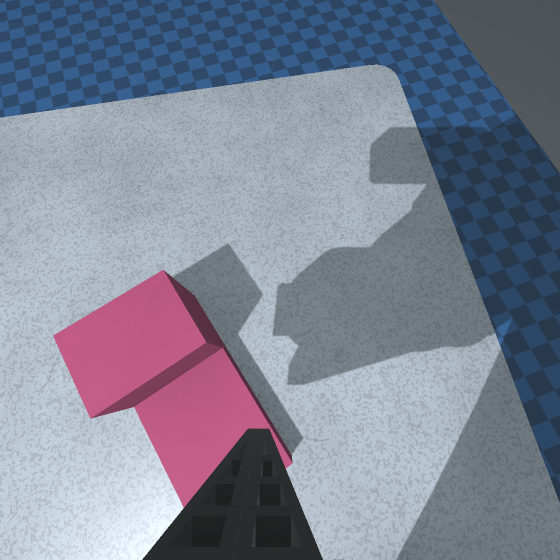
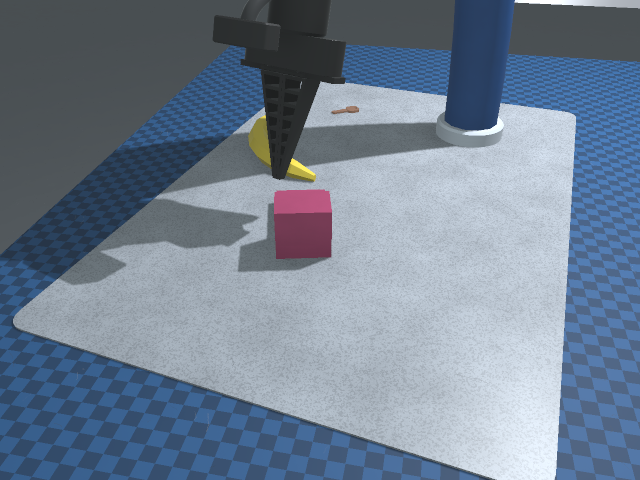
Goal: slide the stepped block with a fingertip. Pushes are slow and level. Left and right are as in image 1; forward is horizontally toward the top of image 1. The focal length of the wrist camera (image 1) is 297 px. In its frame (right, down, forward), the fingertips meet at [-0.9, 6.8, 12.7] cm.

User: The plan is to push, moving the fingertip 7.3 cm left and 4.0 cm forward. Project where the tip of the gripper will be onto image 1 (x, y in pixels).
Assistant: [104, 344]

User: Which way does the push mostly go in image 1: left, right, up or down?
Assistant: left

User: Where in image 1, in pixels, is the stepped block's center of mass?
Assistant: [174, 373]

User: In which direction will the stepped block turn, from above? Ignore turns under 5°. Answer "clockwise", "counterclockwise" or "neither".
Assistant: neither

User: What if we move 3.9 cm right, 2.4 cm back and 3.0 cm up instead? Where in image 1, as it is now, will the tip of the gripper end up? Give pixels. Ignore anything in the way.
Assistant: [376, 548]

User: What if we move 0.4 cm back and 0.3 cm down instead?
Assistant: [258, 448]

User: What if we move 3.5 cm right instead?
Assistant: [341, 439]
